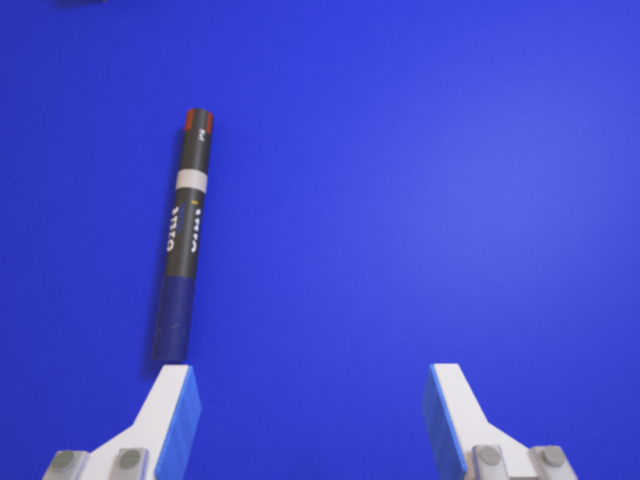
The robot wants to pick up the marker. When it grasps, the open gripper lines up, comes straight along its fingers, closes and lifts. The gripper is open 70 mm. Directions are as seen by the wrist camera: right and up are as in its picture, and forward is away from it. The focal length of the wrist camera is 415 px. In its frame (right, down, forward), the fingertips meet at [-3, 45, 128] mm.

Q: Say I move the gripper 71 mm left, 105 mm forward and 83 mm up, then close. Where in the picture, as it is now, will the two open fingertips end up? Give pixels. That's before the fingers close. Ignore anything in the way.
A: [126, 172] and [251, 172]

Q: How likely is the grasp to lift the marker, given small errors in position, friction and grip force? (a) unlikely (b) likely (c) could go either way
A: b
